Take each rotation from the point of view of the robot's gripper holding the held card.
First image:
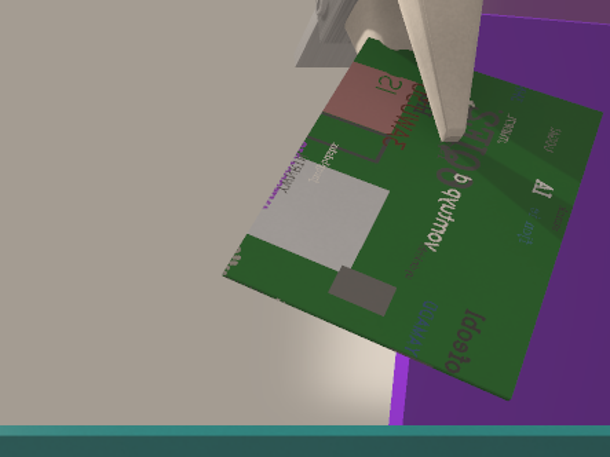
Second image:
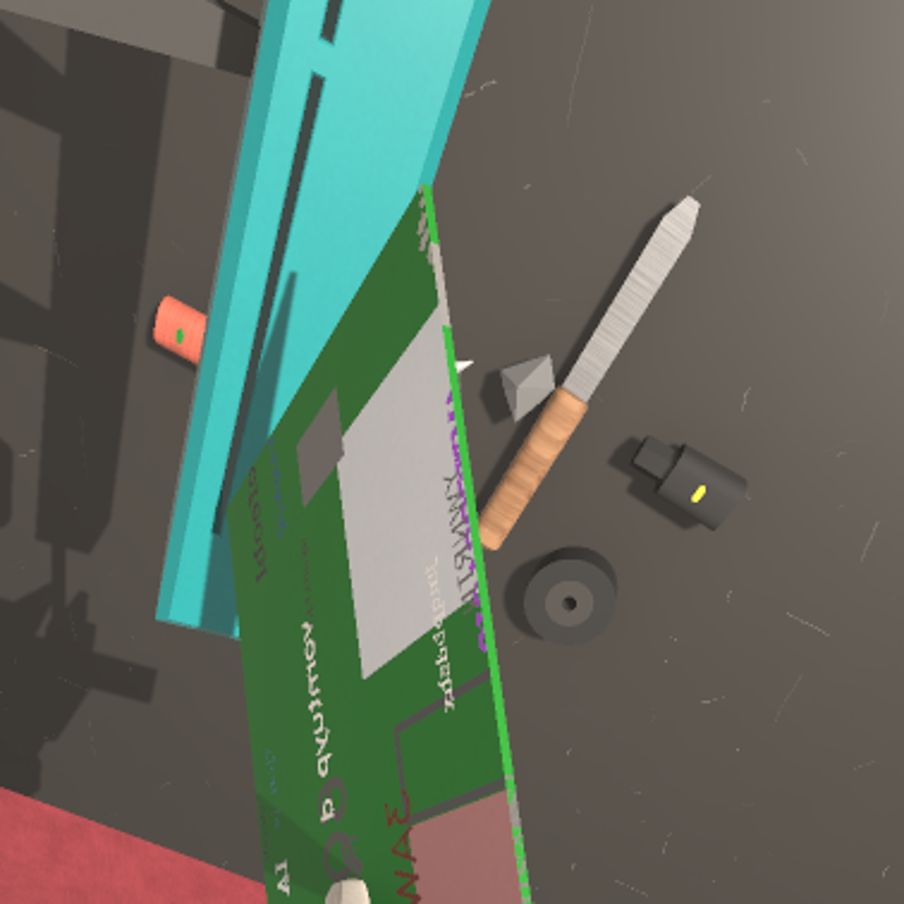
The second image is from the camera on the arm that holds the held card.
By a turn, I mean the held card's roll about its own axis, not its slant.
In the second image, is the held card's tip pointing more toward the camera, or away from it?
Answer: Away
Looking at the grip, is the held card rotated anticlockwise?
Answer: No
